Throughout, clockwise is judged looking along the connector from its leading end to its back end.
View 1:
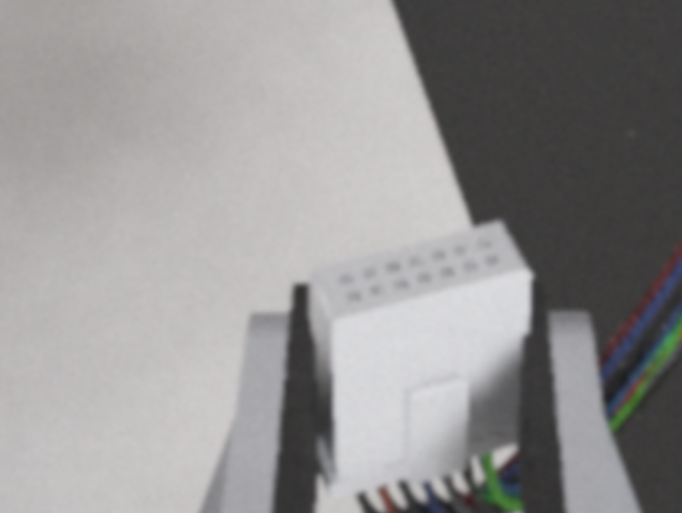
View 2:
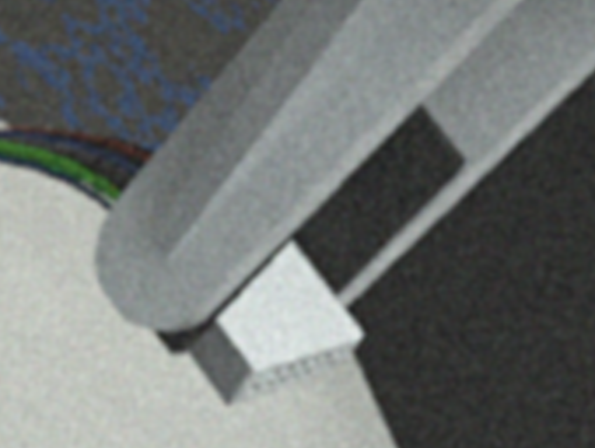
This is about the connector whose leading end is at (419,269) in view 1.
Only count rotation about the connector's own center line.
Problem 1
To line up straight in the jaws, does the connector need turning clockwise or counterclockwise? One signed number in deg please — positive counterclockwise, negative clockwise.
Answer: -19.7
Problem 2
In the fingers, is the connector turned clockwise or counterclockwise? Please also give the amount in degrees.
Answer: Counterclockwise, 19.7°
